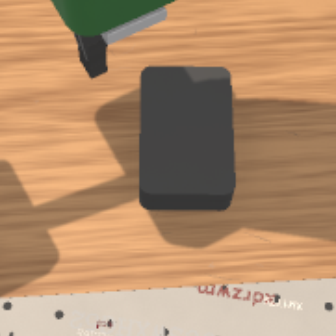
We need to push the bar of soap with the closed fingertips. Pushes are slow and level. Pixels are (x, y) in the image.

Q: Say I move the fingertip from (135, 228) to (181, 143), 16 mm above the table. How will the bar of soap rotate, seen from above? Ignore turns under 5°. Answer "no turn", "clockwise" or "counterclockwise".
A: no turn
